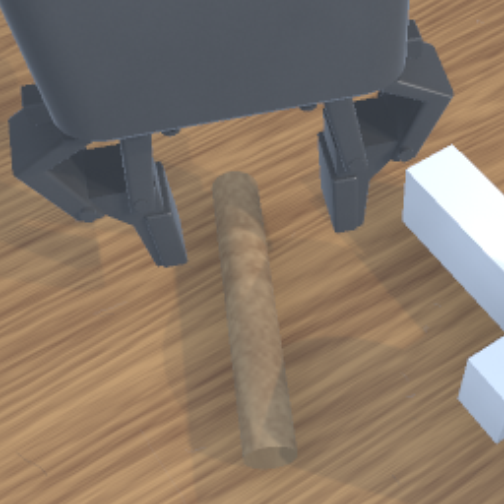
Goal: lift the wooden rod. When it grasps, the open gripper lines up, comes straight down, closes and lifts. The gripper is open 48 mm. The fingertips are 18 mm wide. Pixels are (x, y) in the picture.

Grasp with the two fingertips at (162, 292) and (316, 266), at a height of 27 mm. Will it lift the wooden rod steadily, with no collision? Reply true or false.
false
